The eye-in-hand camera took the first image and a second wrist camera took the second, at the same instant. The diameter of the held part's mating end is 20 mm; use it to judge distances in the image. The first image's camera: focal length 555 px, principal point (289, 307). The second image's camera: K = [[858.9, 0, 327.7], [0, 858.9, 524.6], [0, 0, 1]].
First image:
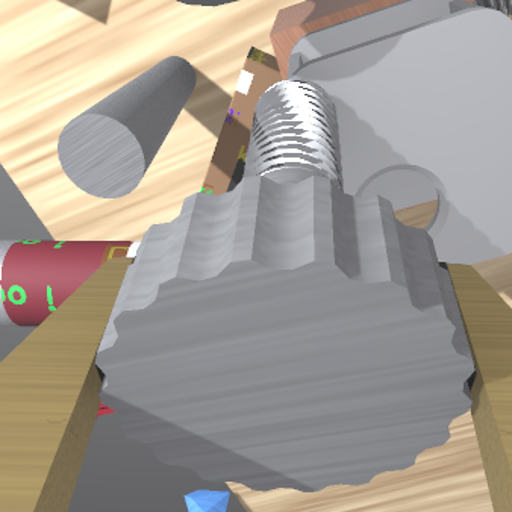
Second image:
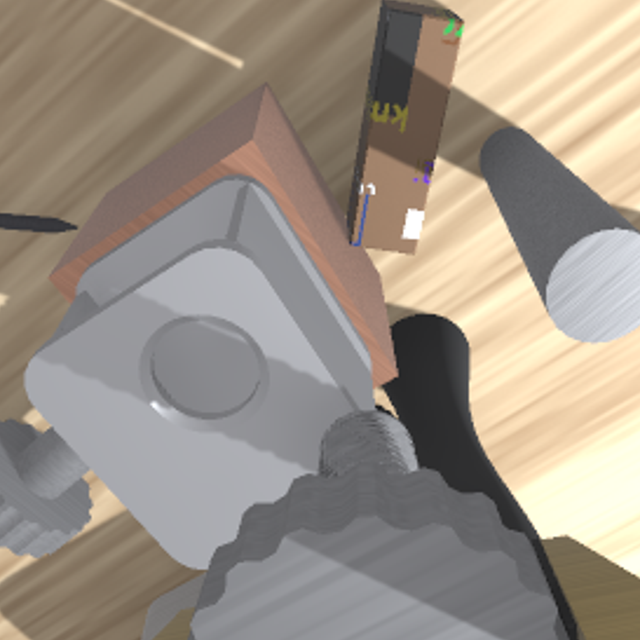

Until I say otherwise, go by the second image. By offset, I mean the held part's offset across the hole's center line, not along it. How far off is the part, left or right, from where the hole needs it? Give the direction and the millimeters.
33.4 mm right
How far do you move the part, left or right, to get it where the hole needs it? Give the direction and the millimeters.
33.4 mm left
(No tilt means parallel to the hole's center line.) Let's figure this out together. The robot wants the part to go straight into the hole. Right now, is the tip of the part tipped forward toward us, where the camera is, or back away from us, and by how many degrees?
Back away from us, 10 degrees.
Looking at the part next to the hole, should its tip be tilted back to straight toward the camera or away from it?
Its tip should be tilted back toward the camera.
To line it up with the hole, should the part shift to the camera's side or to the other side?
the camera's side
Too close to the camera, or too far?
Too far.
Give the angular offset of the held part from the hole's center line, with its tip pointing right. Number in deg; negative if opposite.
3
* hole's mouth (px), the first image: (399, 211)
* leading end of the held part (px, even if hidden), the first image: (295, 118)
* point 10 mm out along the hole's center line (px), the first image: (405, 228)
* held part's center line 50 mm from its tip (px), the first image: (290, 251)
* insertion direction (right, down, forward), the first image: [0.02, -0.55, 0.83]
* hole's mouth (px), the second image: (204, 376)
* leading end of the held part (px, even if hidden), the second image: (367, 453)
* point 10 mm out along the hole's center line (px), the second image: (199, 400)
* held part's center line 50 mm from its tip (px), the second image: (371, 570)
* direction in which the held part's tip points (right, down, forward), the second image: [0.03, -0.44, 0.90]
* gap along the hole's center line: 1.8 mm
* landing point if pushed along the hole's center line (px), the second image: (366, 448)
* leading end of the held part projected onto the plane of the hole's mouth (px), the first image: (295, 116)
